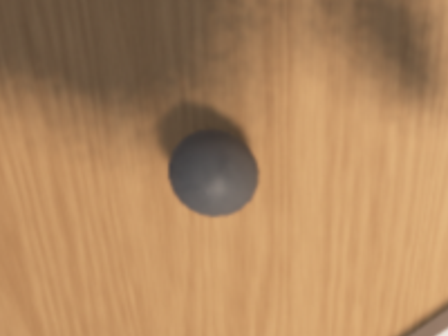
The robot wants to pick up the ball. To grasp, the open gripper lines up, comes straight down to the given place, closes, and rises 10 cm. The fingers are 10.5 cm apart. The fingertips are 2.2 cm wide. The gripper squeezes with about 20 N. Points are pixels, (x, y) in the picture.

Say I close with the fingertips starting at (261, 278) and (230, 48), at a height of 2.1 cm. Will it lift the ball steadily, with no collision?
Yes.
